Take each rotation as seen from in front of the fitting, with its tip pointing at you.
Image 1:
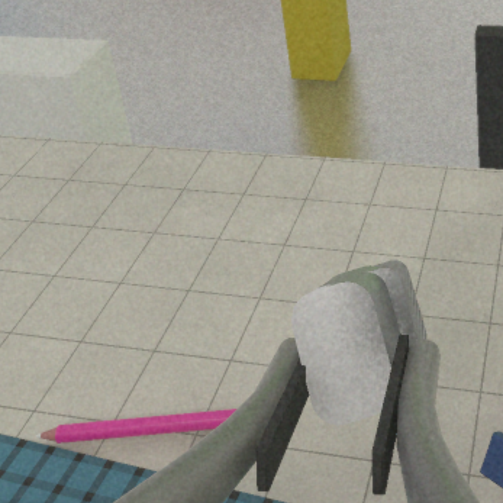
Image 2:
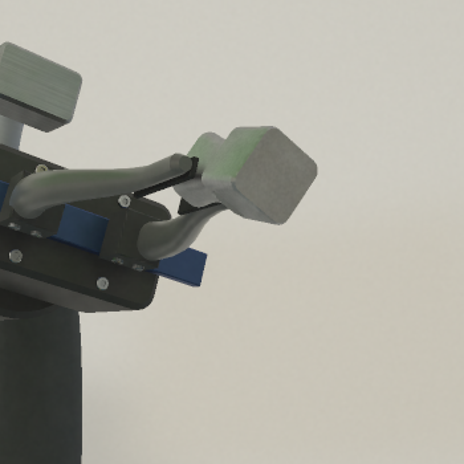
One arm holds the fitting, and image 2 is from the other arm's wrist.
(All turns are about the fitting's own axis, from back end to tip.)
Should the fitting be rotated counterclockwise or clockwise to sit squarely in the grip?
counterclockwise

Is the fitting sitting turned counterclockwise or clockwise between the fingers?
clockwise
